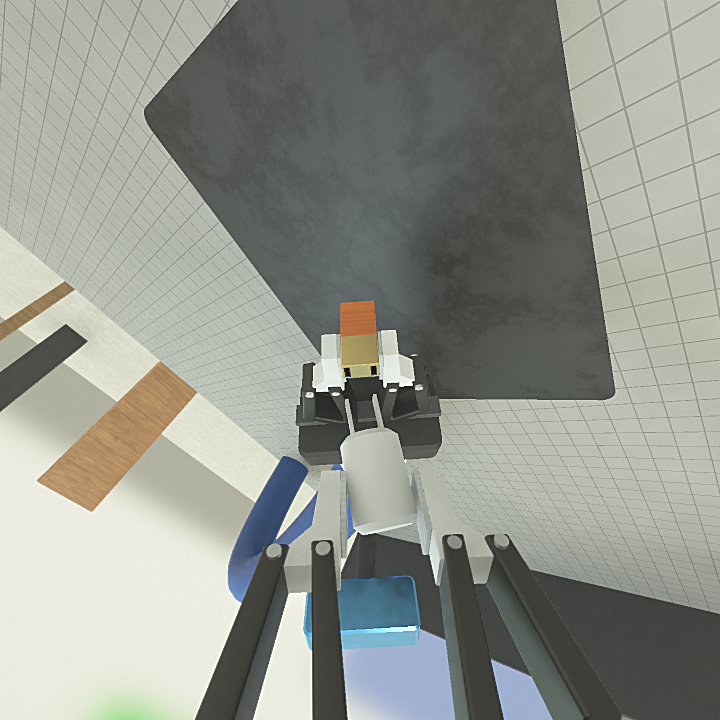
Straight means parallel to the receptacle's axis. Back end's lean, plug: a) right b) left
a
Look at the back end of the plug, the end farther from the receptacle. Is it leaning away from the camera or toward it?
Away
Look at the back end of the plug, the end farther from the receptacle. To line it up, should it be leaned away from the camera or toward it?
Toward it
